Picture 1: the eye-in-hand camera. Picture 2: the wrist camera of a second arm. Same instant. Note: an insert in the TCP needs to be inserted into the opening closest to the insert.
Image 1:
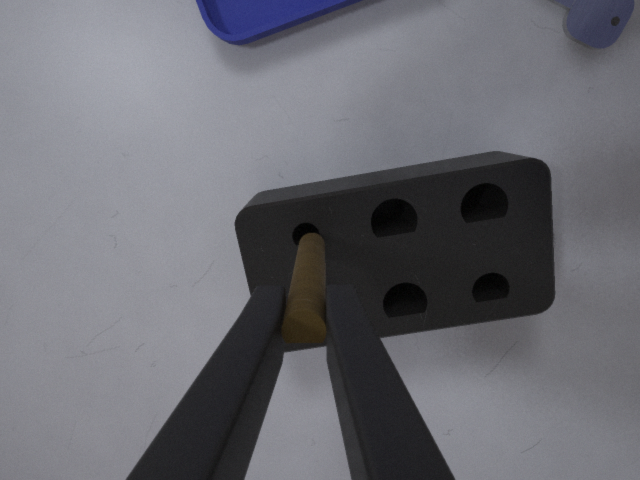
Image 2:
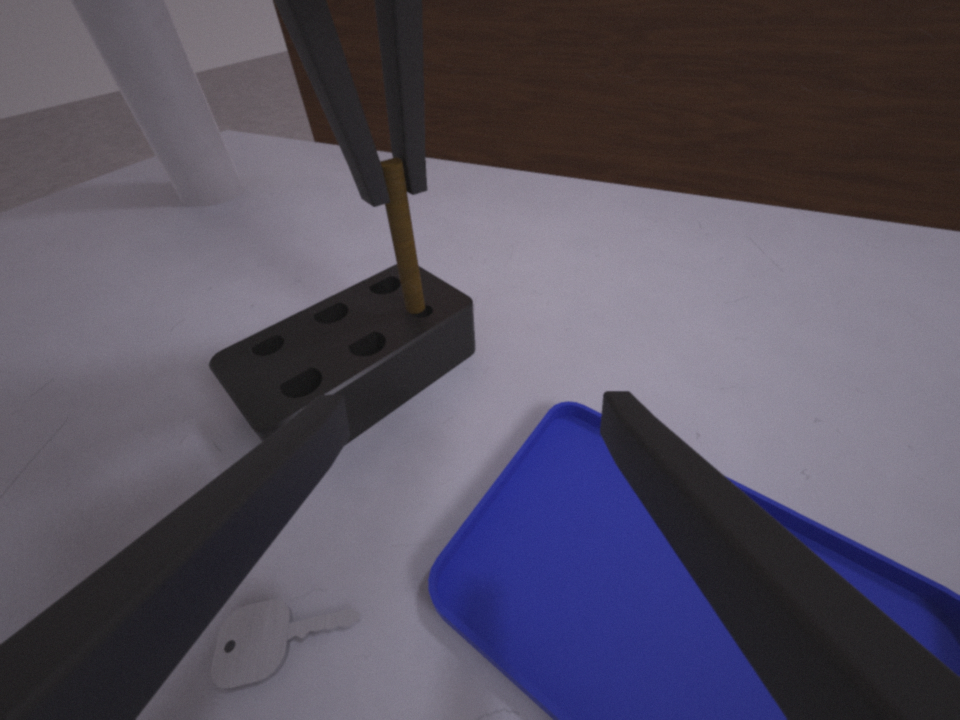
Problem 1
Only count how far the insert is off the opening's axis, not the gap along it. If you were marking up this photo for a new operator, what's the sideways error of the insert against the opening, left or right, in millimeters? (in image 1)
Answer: Right, 3.0 mm
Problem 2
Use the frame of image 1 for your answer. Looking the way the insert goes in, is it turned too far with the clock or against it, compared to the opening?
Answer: With it
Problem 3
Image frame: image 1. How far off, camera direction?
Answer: 3.3 mm too far from the camera.
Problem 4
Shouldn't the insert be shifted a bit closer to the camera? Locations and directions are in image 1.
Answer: Yes
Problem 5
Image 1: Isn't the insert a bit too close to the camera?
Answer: No
